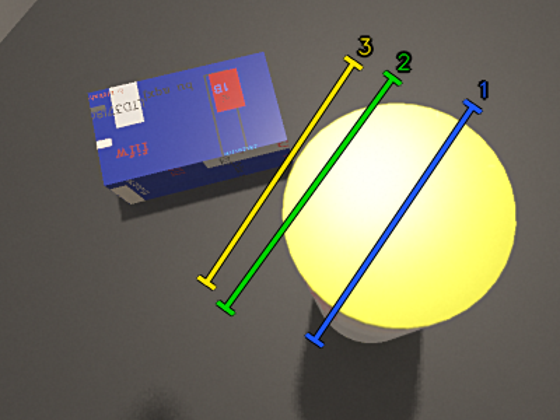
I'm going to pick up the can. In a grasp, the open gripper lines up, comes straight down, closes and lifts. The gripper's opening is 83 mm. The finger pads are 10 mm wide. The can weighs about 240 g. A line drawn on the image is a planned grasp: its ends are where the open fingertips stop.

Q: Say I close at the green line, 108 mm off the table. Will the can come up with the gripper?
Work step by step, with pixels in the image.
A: Open fingertips: [225, 308] and [392, 78]
Way in: clear.
The fingers overlap it by 26 mm from their tips.
They meet a corner or a slope.
That's too steep for friction to hold.
Answer: No
